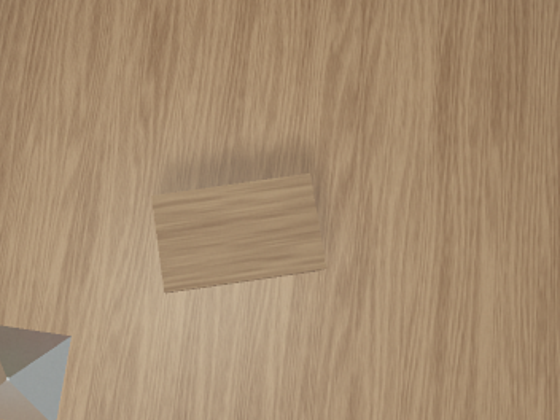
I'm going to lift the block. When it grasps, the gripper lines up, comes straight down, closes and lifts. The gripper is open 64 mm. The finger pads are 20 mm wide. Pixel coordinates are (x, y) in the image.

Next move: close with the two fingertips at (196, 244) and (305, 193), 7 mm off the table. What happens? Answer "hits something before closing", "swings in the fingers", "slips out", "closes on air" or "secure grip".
hits something before closing
